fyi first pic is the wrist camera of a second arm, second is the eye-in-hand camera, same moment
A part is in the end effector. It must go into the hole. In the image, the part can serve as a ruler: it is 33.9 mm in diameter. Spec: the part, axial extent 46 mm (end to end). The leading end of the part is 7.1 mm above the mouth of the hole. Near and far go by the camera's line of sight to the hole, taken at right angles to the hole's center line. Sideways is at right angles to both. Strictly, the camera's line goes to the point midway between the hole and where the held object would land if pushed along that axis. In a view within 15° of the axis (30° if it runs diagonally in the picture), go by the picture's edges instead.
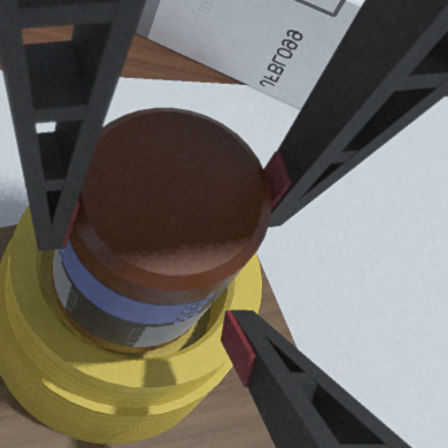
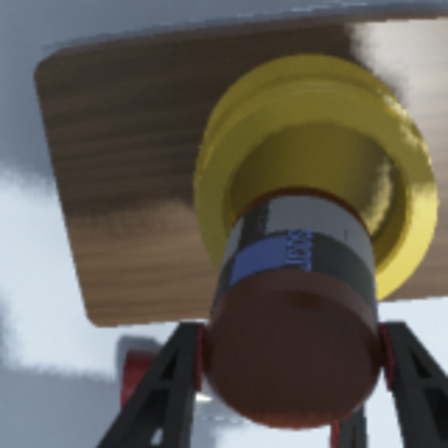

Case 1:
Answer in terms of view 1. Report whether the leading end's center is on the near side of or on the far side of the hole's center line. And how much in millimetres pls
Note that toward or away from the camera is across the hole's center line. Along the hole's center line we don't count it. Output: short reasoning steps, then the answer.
View 1: leading end at (128, 280), hole at (135, 267)
View 2: leading end at (300, 247), hole at (318, 211)
Let g be the gap along the axis, d the offset away from view 1's camera, and s the offset to the right in view 1
s ≈ -0.2 mm
In view 1 it looks -3.2 mm out along the axis: 0.5 g + 0.87 d = -3.2
In view 2 it looks 7.5 mm out along the axis: 0.37 g - 0.65 d + 0.67 s = 7.5
Solving: g = 7.1 mm, d = -7.7 mm
=> 7.7 mm to the near side
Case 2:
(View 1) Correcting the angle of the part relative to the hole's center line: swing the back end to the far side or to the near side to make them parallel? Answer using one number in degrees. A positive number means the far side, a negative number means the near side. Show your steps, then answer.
If it were straight, the part would be seen about 29° from end-on
It's seen about 21° from end-on
Its back end leans 29 - 21 = 8° to the near side, so its leading end points to the far side
=> 8
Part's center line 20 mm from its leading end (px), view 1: (144, 246)
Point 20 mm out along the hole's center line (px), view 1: (156, 224)
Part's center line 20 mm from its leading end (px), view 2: (296, 294)
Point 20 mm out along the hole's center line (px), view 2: (324, 245)
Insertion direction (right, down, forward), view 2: [0.02, -0.48, 0.88]
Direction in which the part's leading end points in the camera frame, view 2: [0.09, -0.57, 0.82]
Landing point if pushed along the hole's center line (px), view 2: (298, 235)
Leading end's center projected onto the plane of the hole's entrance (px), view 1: (121, 293)
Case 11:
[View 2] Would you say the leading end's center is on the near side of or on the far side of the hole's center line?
Far side
